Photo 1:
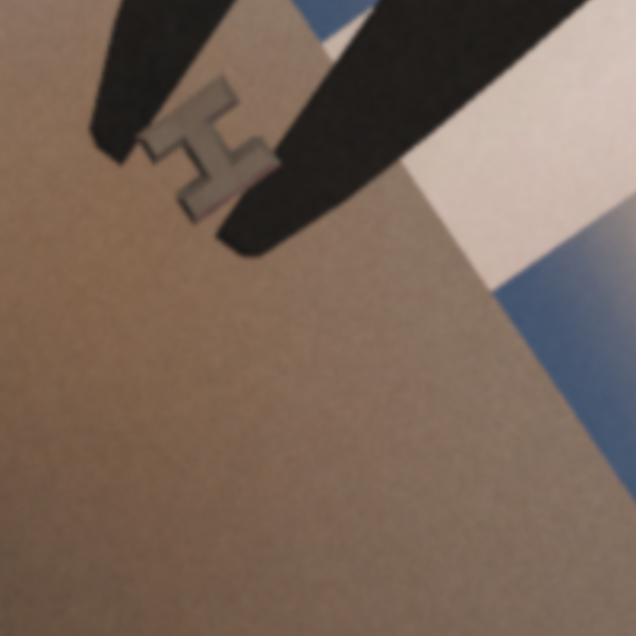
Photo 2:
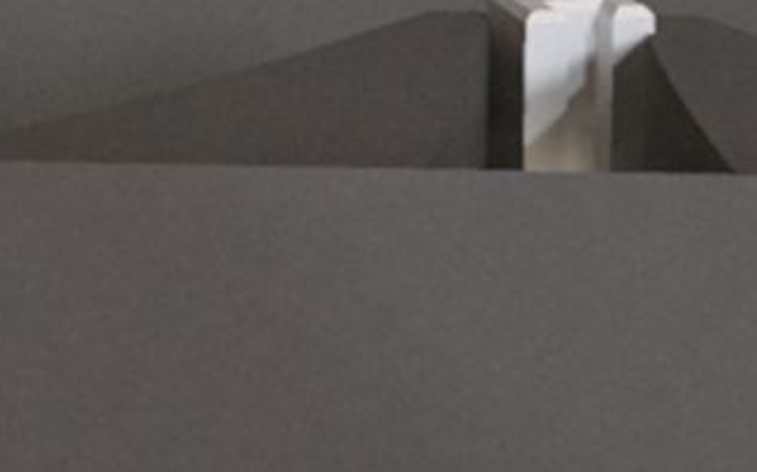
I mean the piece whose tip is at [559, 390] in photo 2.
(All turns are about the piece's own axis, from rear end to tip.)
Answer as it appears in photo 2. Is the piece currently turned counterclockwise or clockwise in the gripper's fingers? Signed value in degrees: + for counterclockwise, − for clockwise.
19.6
